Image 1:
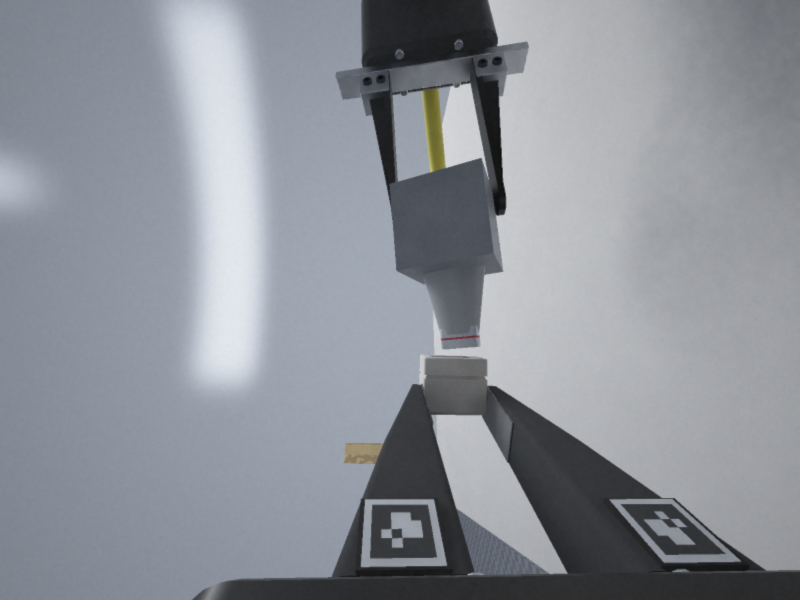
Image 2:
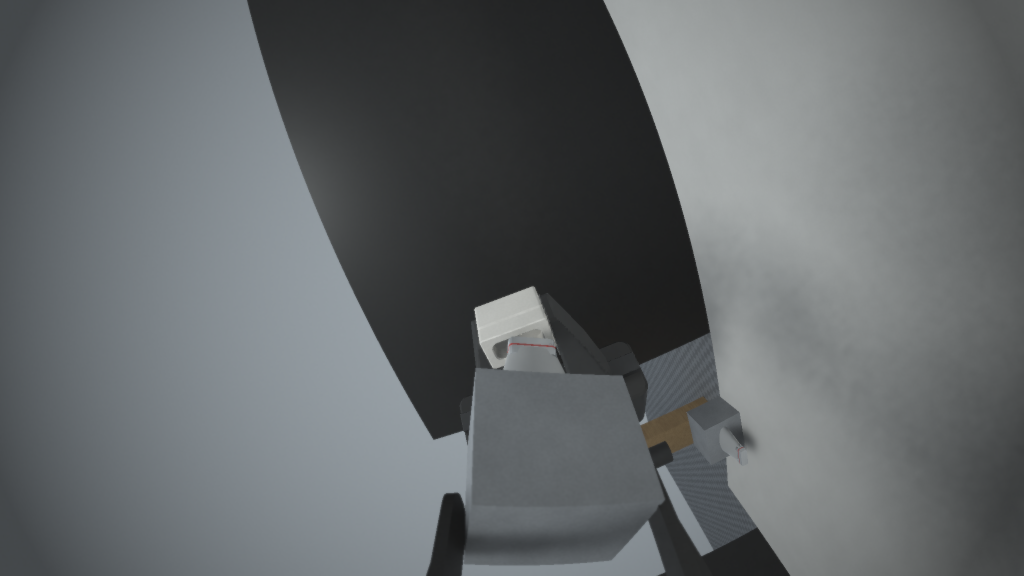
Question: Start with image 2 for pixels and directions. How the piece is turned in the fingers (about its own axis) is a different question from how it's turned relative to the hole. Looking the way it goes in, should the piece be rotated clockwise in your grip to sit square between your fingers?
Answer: No
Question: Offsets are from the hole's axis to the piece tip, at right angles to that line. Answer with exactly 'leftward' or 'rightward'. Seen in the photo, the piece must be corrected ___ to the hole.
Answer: leftward
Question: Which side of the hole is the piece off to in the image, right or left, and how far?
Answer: Right, 4.3 mm
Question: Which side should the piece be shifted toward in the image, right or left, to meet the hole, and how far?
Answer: Left, 4.3 mm
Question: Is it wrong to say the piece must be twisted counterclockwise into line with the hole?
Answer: No
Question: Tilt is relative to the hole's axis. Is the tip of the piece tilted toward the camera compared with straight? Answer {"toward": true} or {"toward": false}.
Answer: {"toward": false}
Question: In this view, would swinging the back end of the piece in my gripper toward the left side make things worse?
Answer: Yes
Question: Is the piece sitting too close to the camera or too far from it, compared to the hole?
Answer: Too close
